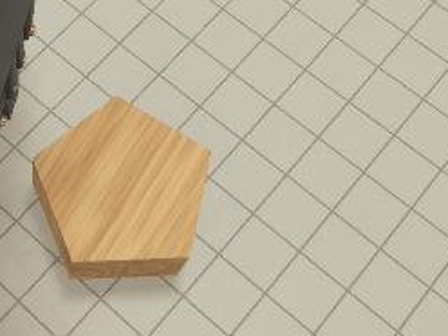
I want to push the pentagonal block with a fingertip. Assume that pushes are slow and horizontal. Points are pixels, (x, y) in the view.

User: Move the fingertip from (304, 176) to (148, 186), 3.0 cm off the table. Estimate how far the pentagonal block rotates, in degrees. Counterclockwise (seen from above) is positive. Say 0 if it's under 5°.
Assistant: 0
